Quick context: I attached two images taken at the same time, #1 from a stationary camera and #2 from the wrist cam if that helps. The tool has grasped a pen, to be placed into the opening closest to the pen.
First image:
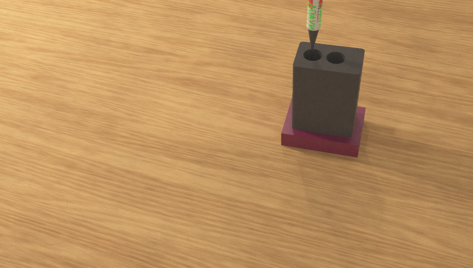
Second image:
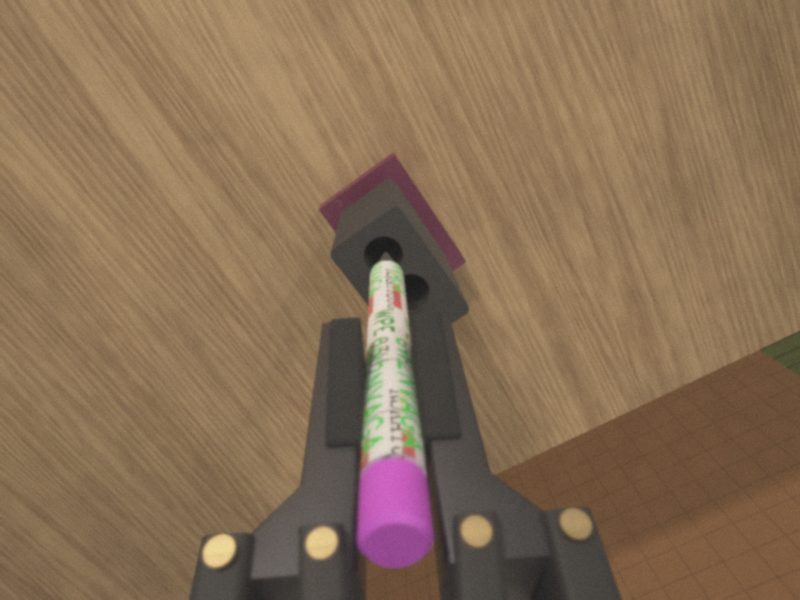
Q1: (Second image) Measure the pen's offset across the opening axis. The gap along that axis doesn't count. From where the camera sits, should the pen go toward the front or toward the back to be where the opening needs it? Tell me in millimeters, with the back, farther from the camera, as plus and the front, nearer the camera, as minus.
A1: +1.9 mm
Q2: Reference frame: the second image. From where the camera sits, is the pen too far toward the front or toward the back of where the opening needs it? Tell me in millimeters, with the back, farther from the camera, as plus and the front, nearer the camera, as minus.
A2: -1.9 mm
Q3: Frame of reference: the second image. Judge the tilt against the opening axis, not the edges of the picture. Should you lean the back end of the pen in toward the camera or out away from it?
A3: toward
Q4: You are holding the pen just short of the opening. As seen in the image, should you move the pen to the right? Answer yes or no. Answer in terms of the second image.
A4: No
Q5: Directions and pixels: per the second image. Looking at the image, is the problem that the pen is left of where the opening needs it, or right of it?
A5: It's right of it.
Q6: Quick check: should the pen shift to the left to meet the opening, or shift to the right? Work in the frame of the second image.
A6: It should shift to the left.
